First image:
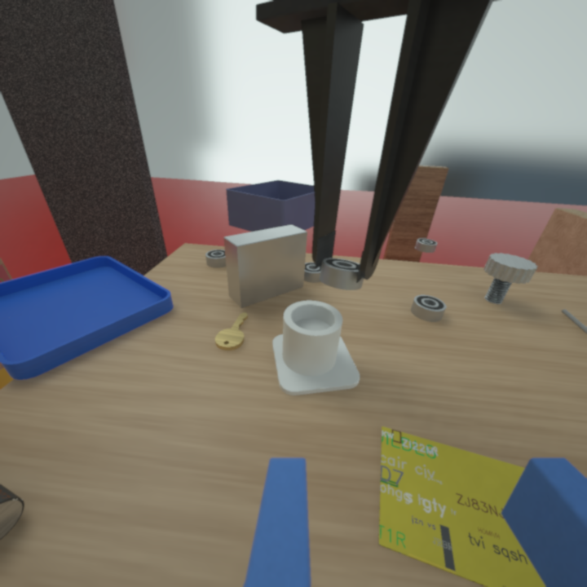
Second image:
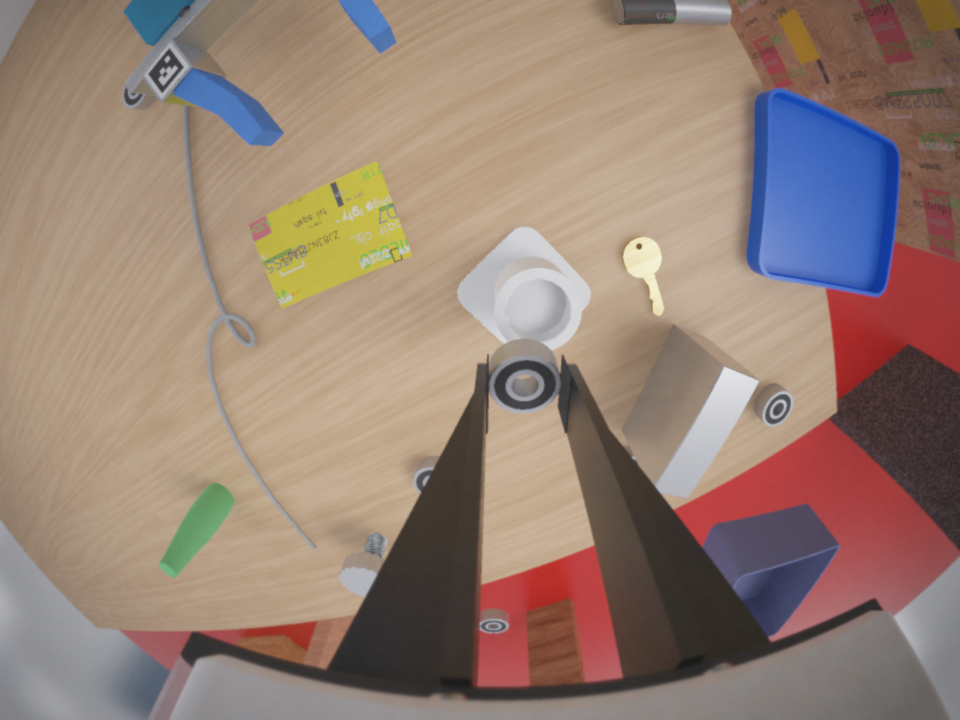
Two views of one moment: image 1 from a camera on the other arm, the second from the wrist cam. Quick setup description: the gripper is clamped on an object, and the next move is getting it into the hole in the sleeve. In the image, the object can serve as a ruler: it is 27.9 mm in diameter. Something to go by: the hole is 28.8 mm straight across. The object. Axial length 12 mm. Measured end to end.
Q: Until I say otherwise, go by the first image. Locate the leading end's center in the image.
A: [340, 282]
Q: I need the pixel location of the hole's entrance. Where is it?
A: [313, 316]
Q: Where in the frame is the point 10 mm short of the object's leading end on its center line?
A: [343, 267]
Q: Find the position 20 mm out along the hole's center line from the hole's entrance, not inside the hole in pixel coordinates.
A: [315, 290]
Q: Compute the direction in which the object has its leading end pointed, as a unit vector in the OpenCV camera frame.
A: [-0.14, 0.92, 0.37]
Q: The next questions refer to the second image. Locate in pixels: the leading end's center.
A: [522, 368]
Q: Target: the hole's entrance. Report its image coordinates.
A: [538, 311]
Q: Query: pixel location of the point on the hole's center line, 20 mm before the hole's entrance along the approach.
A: [544, 325]
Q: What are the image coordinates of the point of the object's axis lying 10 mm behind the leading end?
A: [524, 382]
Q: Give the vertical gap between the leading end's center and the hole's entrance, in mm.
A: 21
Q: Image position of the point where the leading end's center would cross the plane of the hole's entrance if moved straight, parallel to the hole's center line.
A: [519, 349]
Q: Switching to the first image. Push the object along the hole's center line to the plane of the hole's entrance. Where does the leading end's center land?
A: [336, 308]
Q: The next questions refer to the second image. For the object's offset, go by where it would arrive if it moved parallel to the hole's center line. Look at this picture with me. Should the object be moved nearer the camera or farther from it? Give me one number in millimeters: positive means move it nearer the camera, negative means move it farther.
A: +15 mm
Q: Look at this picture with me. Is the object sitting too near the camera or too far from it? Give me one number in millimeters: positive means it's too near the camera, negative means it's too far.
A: -15 mm
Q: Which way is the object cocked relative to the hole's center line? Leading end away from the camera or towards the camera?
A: Towards
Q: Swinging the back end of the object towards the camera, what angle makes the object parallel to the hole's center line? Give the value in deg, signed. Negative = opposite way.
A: 10
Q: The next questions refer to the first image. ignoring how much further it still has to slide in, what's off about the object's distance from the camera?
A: it's too far
